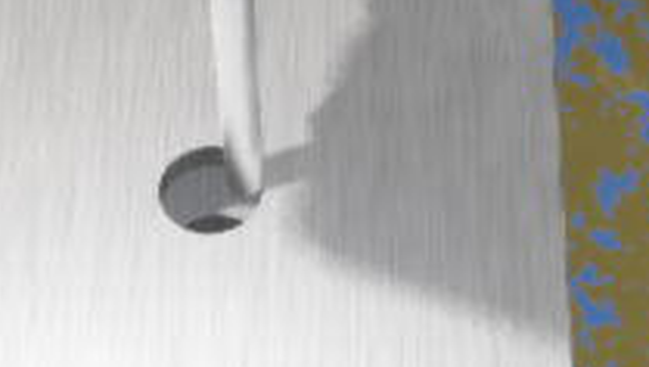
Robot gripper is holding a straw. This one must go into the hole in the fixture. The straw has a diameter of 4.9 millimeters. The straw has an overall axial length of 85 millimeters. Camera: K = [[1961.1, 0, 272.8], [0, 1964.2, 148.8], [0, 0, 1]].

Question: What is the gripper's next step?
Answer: Shift the straw 4.5 mm left. Then push it straight in.
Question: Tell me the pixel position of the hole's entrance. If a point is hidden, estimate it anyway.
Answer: (210, 189)
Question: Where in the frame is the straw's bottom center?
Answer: (245, 179)
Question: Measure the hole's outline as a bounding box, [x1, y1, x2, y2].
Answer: [158, 146, 262, 234]
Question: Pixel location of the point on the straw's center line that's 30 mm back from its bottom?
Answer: (235, 35)
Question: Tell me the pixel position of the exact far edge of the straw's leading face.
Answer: (243, 163)
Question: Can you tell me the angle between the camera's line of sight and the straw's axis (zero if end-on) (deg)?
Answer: 33.1°
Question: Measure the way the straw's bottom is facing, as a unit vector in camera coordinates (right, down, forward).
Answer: [0.03, 0.56, 0.83]
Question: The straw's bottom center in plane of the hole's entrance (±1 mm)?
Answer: Yes
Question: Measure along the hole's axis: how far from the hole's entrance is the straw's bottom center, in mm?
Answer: 0.2 mm
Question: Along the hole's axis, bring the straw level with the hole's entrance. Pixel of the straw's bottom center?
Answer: (245, 180)
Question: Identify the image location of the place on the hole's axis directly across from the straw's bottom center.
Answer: (210, 189)
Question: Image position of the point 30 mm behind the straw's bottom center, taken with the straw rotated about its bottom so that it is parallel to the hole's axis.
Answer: (235, 35)
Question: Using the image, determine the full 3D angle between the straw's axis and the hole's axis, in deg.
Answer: 0.1°
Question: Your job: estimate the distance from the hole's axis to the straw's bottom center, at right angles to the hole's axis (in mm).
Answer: 4.6 mm
